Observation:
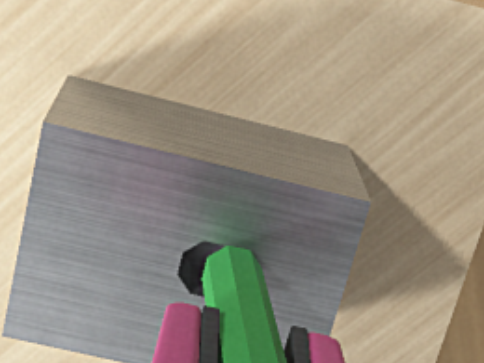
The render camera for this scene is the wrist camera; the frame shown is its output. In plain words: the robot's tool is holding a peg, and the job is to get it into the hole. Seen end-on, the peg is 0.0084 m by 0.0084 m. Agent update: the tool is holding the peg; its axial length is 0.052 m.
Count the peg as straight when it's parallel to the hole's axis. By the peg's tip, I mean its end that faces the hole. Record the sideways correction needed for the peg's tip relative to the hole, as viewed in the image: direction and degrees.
Right, 3°
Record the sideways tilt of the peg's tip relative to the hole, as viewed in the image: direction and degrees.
Left, 3°
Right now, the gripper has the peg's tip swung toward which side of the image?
Left
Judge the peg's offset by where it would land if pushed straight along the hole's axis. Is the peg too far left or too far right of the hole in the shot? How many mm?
Right, 3.6 mm
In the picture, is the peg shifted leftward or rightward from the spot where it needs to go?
It's shifted rightward.
